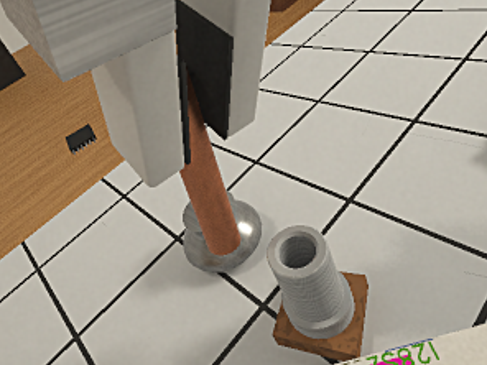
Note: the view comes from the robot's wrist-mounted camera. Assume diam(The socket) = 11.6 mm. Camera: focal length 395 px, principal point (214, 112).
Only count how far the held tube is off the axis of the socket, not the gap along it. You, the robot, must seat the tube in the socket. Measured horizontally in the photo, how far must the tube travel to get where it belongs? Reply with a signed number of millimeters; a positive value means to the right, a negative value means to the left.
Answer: +19.3 mm

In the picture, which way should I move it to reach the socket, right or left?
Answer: right

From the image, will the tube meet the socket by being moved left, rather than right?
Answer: No

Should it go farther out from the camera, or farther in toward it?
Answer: Farther in toward the camera, 13.9 mm.

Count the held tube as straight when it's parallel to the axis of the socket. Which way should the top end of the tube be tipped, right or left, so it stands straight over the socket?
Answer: It should be tipped left.
